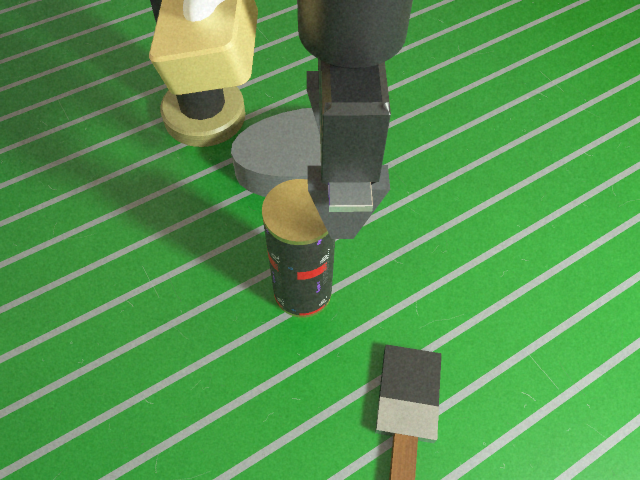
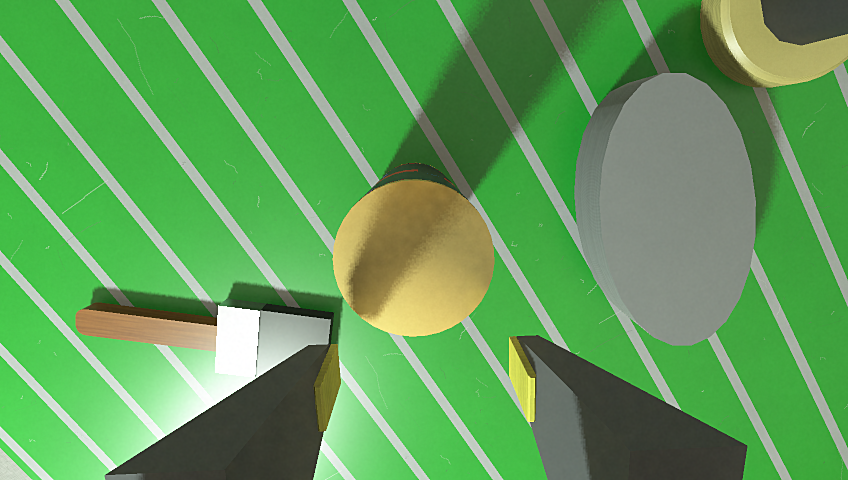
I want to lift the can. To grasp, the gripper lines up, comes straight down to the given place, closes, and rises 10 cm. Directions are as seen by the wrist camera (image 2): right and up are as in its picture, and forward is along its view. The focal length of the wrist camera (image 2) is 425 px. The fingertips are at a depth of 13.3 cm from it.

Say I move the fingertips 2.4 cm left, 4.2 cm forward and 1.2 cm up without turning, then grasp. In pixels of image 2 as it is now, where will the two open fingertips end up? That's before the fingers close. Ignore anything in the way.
(300, 305) and (429, 299)

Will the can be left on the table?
Yes.
